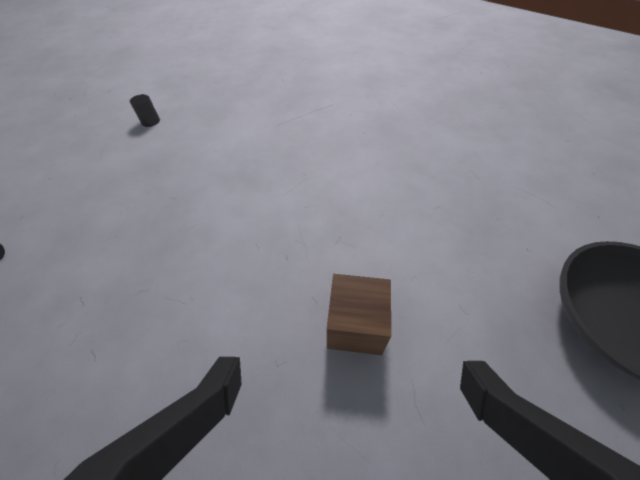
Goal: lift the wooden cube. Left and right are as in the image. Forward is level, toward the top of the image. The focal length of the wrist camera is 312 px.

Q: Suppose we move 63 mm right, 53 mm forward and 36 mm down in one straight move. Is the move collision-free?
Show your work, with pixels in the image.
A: Path of the gripper's tip: [350, 372] to [443, 295]
Height above the table: 54 mm to 17 mm
After 54 mm, a finger hits the wooden cube at [326, 332].
Answer: No
